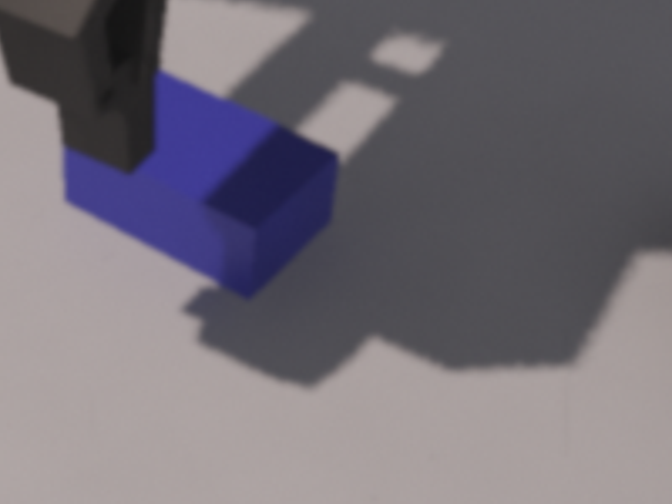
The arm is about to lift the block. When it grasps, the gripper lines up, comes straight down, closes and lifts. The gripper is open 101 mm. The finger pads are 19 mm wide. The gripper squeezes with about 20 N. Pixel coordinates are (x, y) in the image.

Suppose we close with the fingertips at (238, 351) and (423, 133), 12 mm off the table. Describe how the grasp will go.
A finger catches its edge, and pushes it aside.
